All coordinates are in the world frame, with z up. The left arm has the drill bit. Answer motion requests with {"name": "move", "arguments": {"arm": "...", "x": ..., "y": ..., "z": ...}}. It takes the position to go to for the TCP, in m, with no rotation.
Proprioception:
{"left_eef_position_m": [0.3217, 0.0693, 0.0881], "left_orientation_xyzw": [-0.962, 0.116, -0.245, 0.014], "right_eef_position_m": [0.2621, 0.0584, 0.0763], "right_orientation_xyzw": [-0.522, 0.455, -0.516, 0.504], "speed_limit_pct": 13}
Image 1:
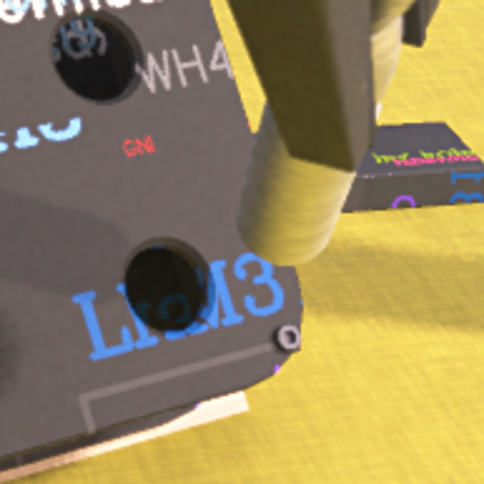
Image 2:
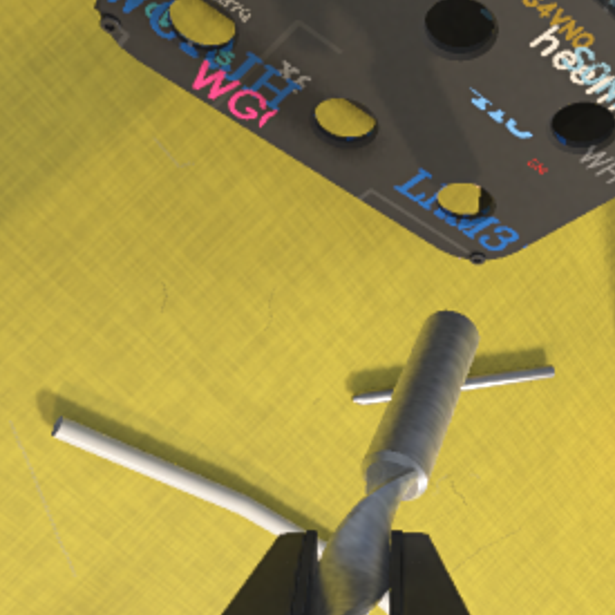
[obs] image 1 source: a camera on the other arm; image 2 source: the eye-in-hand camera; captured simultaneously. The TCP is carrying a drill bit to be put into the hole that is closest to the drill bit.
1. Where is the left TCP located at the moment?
[0.3217, 0.0693, 0.0881]

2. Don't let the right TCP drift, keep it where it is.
{"name": "move", "arguments": {"arm": "right", "x": 0.2621, "y": 0.0584, "z": 0.0763}}
